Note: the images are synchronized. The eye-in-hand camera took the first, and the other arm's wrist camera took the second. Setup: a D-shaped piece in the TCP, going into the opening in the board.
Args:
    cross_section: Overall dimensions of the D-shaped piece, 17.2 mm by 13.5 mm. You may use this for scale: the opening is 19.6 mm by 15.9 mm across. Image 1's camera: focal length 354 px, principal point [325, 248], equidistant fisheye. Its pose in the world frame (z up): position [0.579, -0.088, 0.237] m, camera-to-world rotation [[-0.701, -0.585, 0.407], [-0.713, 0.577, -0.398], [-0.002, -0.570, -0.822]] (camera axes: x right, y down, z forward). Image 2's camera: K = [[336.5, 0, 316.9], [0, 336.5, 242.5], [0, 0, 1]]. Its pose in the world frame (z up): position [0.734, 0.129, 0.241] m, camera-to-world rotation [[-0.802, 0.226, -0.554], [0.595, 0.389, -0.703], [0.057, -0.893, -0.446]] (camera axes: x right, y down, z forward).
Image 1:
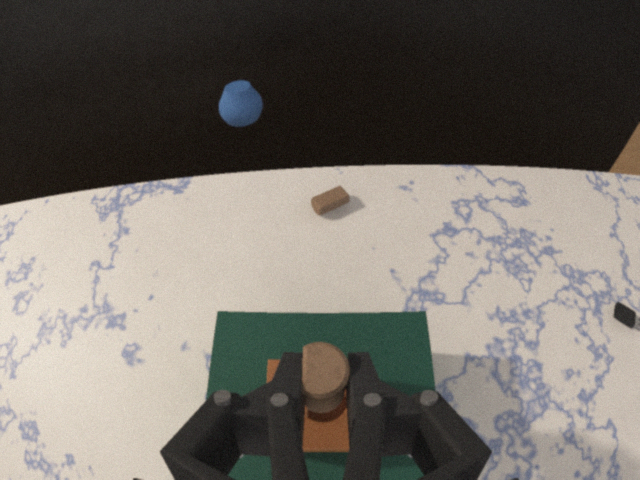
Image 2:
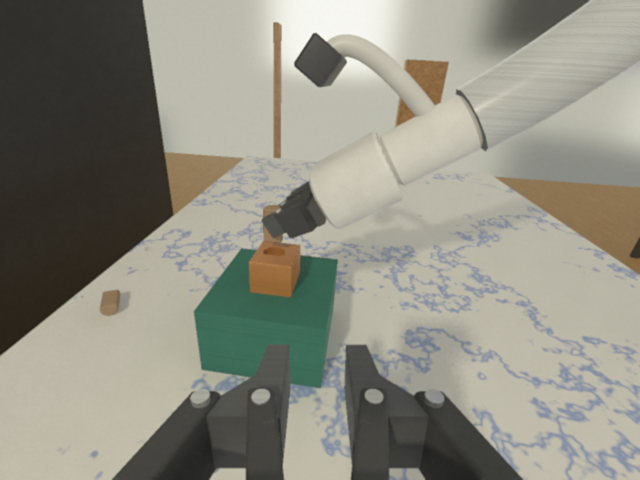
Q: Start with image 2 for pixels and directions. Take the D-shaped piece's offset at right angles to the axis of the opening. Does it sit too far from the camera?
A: No.

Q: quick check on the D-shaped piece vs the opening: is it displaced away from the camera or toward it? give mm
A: toward the camera, 0.7 mm
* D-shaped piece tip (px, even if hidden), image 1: [320, 390]
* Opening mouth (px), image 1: [323, 398]
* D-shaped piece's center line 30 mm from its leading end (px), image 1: [319, 369]
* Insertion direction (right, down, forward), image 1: [0.00, 0.57, 0.82]
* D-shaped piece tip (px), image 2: [273, 240]
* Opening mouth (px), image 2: [274, 251]
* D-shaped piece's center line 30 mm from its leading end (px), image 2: [273, 208]
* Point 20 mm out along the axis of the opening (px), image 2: [274, 231]
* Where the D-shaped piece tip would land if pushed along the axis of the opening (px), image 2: [273, 252]
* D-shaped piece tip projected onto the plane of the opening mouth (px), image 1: [321, 396]

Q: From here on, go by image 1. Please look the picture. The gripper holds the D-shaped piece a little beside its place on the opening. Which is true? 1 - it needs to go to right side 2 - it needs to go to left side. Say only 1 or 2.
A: 1
